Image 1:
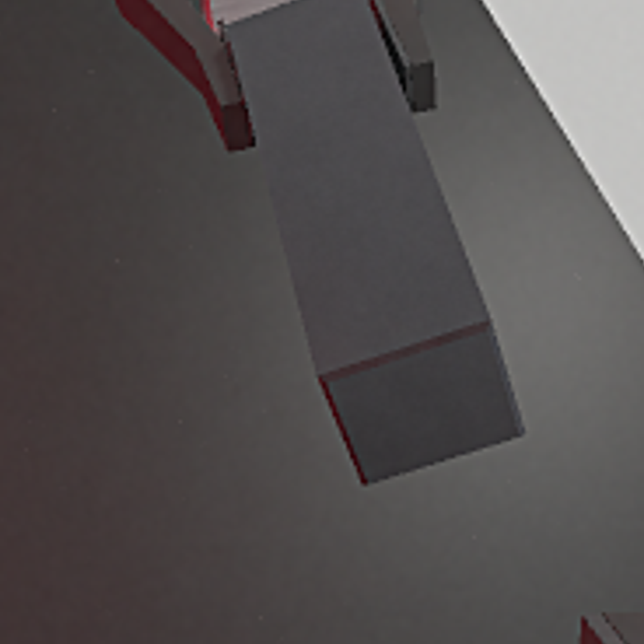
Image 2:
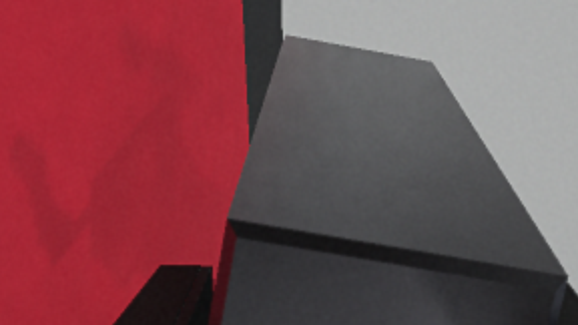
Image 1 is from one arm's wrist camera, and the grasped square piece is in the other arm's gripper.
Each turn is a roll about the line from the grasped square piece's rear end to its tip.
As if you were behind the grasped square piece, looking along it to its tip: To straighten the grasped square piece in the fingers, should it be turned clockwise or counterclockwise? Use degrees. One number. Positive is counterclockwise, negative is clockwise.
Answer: 11

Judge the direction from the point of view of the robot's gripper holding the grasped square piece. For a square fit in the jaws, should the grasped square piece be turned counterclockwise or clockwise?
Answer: counterclockwise

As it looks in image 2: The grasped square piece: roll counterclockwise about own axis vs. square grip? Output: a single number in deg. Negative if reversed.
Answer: -11

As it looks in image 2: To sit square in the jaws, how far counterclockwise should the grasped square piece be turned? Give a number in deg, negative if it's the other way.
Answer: 11
